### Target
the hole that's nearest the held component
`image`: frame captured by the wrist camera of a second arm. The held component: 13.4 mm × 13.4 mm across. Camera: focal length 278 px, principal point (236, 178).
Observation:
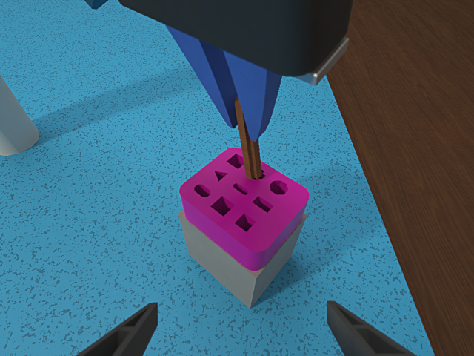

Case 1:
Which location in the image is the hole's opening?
(257, 173)
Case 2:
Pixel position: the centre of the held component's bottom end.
(253, 174)
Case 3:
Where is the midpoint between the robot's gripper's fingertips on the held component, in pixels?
(246, 128)
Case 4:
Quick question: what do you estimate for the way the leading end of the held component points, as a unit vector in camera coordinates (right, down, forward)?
[0.13, 0.71, 0.69]
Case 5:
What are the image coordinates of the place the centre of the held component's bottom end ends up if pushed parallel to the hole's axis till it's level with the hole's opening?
(253, 176)
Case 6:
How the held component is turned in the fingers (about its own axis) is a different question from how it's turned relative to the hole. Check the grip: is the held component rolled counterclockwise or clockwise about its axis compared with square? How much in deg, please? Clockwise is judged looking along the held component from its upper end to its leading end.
0 degrees
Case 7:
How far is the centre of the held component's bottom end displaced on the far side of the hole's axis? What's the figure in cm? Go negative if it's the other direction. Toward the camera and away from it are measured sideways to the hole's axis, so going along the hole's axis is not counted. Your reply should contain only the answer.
-0.39
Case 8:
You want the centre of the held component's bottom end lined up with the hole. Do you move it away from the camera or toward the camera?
Away
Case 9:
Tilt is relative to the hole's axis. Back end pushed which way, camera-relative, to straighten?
Toward the camera.
